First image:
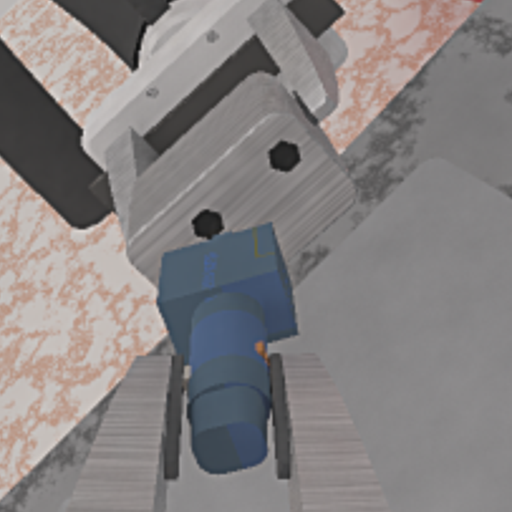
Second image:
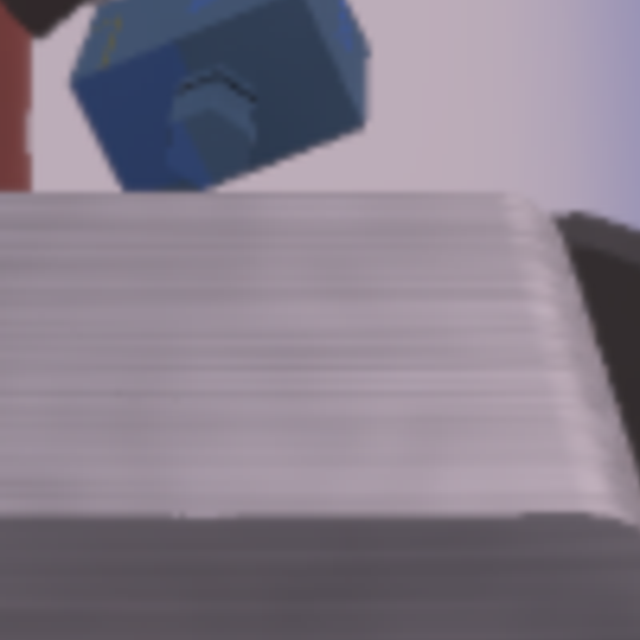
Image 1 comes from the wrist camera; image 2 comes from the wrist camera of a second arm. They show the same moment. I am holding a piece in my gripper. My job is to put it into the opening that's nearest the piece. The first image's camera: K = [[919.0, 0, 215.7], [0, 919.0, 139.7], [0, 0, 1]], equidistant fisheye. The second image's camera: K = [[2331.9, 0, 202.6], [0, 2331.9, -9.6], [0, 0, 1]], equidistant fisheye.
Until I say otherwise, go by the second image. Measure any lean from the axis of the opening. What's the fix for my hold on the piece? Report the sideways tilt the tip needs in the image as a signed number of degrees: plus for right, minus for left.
5°
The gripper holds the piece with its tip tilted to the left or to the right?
The tip is tilted to the left.
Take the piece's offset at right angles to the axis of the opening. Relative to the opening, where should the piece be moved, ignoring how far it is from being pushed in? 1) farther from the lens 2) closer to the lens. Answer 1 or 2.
1
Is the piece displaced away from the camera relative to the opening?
No
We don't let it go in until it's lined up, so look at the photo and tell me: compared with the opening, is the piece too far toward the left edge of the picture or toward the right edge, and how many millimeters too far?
Toward the left edge, 6.3 mm
